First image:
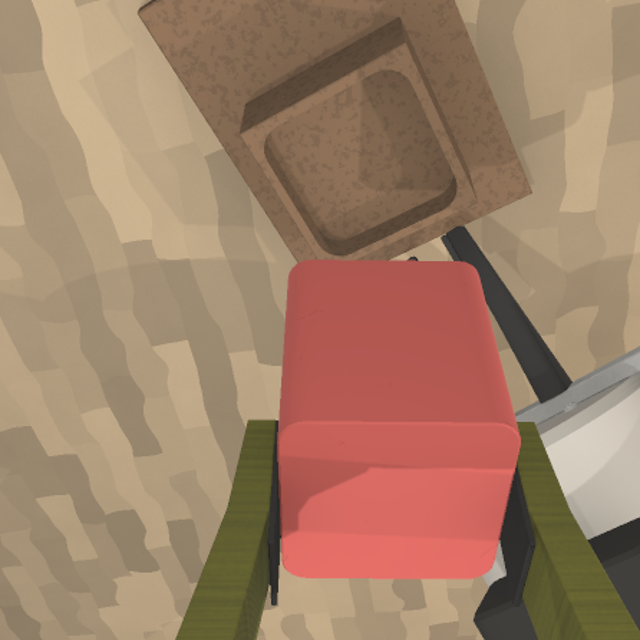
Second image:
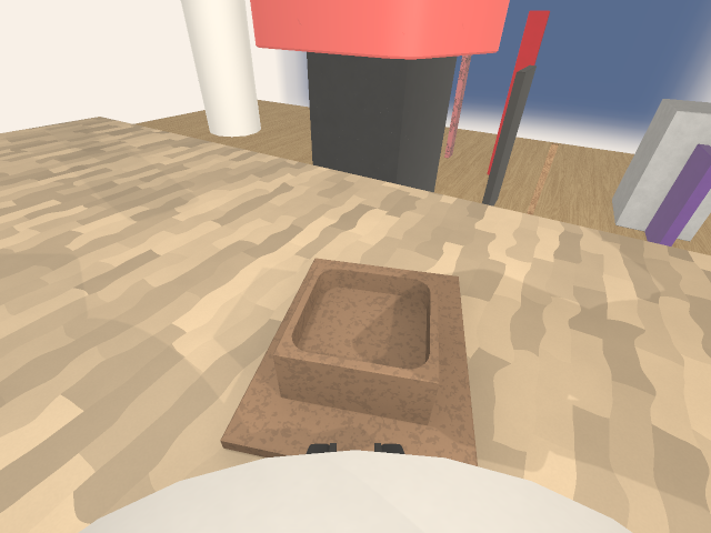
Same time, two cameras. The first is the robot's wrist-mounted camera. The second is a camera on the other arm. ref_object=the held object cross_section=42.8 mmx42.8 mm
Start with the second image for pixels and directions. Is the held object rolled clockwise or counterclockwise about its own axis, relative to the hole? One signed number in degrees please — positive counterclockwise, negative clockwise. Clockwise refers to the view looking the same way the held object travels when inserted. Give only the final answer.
-29
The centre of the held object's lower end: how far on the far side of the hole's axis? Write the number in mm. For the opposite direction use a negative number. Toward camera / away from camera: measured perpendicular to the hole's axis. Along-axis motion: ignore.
-3.3
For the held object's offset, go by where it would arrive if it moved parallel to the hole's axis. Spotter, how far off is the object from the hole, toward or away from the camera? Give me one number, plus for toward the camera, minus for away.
+3.3 mm
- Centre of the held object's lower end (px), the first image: (379, 339)
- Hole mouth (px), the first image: (362, 170)
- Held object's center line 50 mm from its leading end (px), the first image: (391, 491)
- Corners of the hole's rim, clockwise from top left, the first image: (253, 139), (400, 58), (465, 199), (330, 263)
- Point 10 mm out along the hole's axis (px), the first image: (363, 184)
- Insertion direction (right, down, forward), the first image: [0.00, -0.67, 0.75]
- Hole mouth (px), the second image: (366, 310)
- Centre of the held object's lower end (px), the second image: (379, 49)
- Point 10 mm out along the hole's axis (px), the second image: (367, 291)
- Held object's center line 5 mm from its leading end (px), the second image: (381, 23)
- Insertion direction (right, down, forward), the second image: [-0.02, 0.81, 0.58]
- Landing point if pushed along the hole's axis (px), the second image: (365, 316)
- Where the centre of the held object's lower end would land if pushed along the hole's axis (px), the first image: (366, 179)
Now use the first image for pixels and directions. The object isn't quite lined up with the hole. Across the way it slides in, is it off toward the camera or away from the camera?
away
